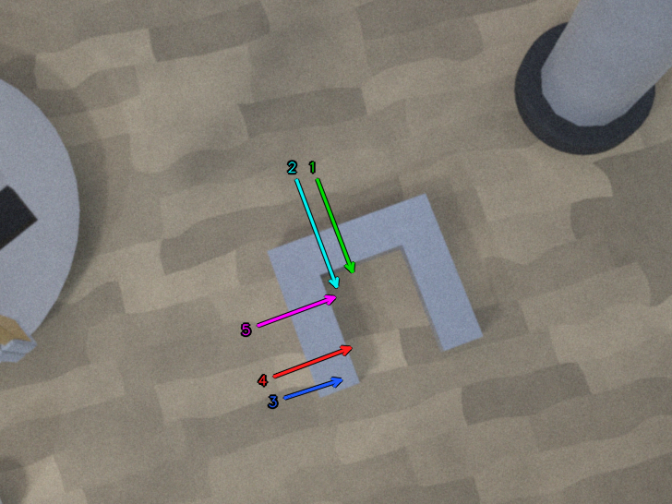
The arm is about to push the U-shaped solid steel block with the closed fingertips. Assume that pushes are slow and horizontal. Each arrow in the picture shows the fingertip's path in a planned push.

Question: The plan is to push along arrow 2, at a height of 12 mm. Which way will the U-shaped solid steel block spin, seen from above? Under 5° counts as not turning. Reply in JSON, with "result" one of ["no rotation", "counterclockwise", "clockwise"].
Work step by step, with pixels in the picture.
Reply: The push goes from (296, 180) to (336, 286).
In the picture, it goes mostly down.
The center of mass is at (368, 283).
The push's line passes left of the center of mass.
Pushing down, left of the center of mass, turns it counterclockwise.
Answer: {"result": "counterclockwise"}
